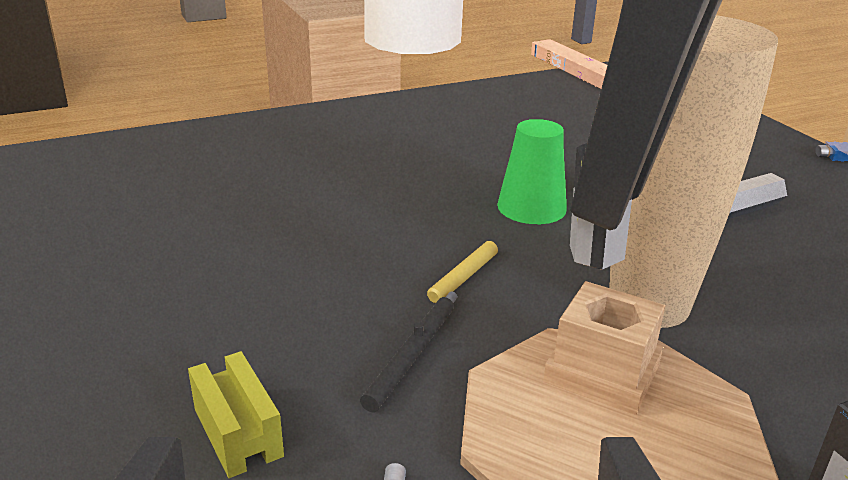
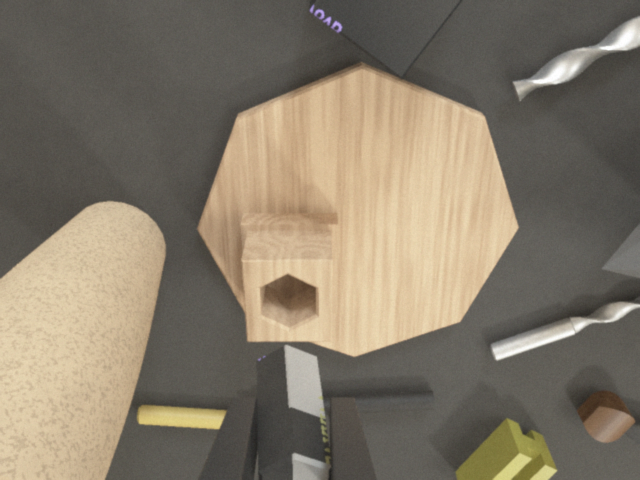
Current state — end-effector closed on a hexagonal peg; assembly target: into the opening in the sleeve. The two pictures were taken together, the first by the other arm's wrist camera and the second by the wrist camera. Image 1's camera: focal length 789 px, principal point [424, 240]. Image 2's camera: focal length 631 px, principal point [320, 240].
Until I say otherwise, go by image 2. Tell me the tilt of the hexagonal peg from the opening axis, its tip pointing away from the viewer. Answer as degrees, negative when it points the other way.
-1
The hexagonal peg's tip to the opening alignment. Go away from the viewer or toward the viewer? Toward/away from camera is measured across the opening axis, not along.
Toward
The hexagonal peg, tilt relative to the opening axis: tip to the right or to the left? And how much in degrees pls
6° left
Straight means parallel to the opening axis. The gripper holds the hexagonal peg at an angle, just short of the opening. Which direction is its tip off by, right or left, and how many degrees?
Left, 6 degrees
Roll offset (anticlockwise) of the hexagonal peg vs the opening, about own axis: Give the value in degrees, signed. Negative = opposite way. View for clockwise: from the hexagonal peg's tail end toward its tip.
0
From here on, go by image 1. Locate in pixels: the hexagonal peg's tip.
[596, 254]
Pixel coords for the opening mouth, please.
[613, 311]
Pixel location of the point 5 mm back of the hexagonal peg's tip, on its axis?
[597, 241]
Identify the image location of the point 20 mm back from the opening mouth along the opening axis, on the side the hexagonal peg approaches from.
[623, 258]
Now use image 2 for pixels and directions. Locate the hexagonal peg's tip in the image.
[287, 369]
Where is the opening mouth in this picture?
[288, 302]
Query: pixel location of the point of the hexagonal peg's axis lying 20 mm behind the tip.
[291, 427]
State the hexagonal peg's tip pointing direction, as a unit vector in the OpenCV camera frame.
[-0.10, -0.49, 0.87]
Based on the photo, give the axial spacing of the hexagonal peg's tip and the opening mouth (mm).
19.0
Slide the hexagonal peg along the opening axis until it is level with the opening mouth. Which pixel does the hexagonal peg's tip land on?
[290, 326]
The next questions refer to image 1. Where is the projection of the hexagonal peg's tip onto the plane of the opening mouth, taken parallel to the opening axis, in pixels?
[588, 304]
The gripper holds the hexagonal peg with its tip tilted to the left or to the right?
The tip is tilted to the right.
